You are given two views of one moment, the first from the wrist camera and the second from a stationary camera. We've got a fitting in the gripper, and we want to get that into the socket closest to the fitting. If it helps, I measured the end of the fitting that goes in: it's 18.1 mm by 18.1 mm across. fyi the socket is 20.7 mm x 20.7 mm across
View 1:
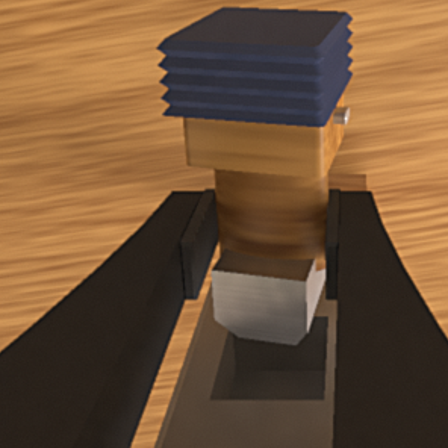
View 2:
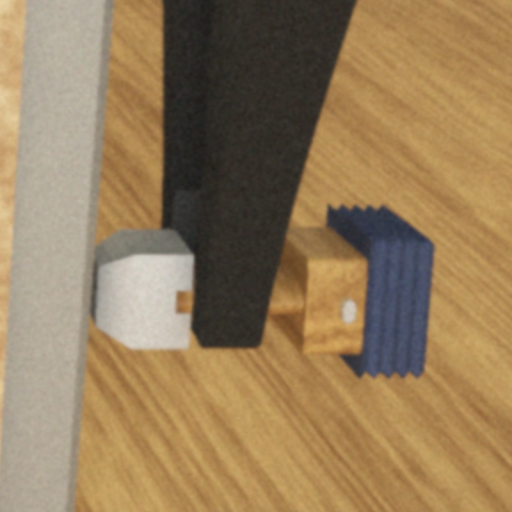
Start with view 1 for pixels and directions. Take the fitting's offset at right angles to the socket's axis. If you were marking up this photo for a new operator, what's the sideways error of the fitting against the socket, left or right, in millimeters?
Right, 0.6 mm

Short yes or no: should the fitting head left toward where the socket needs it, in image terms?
Yes

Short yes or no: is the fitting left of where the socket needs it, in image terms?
No

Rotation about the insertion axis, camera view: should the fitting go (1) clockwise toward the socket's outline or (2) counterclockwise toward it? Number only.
2

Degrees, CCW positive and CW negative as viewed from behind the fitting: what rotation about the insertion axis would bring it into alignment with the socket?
10°

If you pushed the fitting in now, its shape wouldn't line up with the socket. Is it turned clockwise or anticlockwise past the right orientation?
It's turned clockwise past it.

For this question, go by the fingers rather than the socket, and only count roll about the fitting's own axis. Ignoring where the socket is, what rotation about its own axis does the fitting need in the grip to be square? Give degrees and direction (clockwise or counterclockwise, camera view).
10° counterclockwise

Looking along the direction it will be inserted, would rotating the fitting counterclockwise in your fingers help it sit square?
Yes

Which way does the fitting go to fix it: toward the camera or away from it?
Toward the camera, 5.8 mm.
